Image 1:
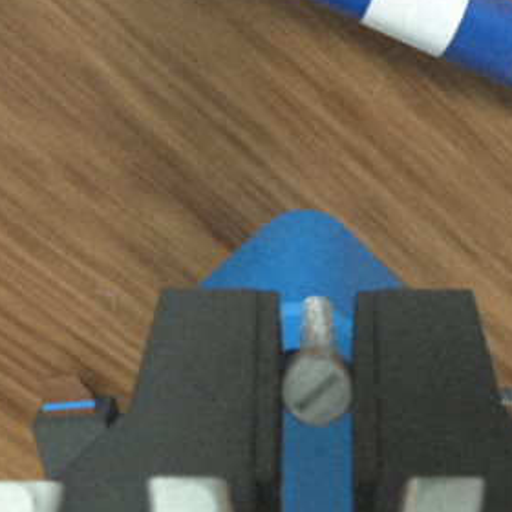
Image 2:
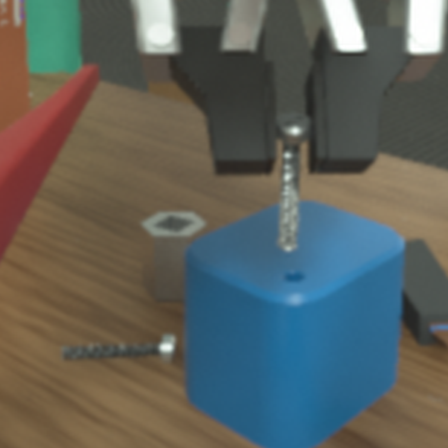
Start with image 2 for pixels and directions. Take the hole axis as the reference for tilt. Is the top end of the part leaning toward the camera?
Yes

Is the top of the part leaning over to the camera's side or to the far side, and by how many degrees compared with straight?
To the camera's side, 11 degrees.

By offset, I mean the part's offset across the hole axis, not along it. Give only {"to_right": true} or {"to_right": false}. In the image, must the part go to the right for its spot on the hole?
{"to_right": true}

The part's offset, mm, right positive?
-1.5 mm

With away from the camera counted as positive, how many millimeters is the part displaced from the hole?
-18.5 mm

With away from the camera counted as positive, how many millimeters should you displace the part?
18.5 mm
